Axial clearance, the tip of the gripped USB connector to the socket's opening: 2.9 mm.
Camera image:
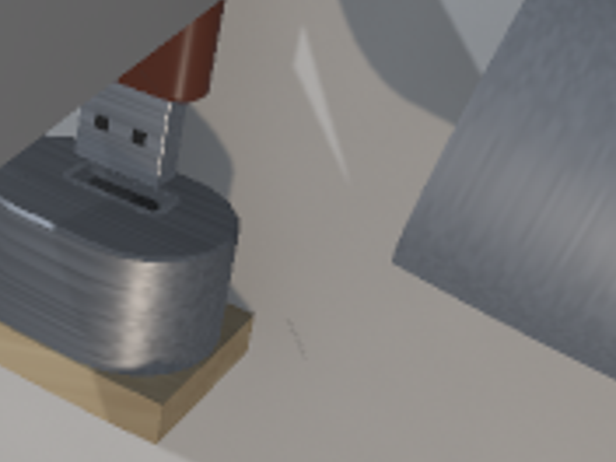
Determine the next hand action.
It's lined up and straight, so guide it straight in.

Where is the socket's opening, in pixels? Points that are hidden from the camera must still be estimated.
(121, 187)

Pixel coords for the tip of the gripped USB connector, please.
(124, 166)

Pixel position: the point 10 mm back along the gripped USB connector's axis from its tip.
(135, 92)

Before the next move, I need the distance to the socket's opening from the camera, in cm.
12.7 cm

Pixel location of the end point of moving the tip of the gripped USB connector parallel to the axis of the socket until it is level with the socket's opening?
(121, 187)

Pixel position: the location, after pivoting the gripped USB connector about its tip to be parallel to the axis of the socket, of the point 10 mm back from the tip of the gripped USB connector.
(134, 92)

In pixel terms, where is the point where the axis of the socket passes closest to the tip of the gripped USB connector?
(124, 166)
